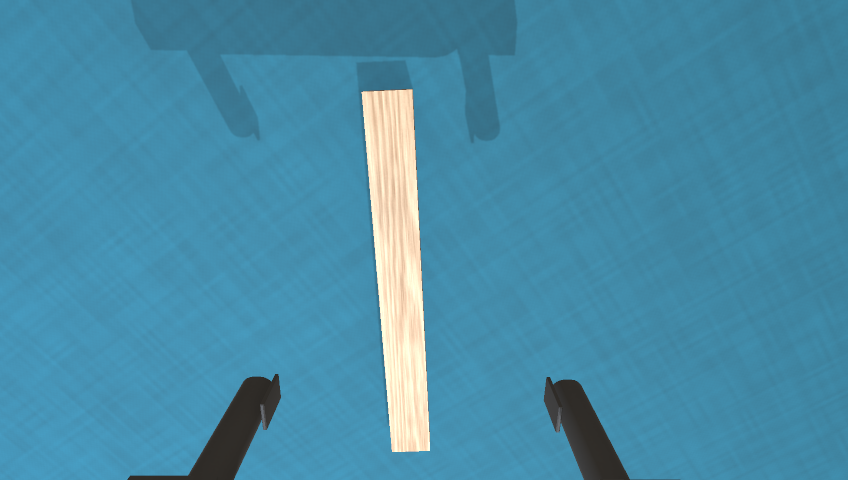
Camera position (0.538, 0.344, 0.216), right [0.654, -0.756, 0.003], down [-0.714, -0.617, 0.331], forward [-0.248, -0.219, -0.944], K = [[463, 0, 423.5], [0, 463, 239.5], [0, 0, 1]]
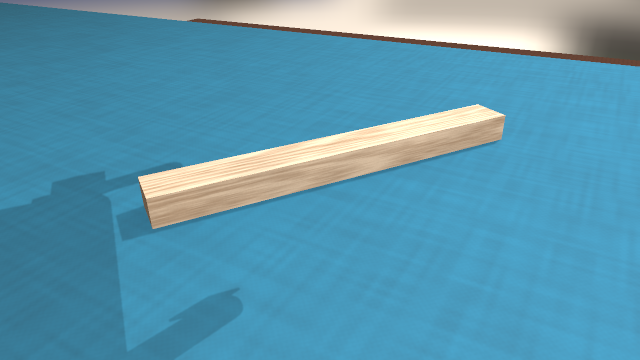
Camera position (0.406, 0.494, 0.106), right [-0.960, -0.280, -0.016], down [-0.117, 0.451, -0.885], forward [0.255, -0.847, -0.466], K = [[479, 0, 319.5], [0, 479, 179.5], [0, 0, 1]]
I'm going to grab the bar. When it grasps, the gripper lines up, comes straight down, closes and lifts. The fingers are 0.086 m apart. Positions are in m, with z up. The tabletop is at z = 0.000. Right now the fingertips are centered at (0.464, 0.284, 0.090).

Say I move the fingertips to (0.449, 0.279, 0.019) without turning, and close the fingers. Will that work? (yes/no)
no
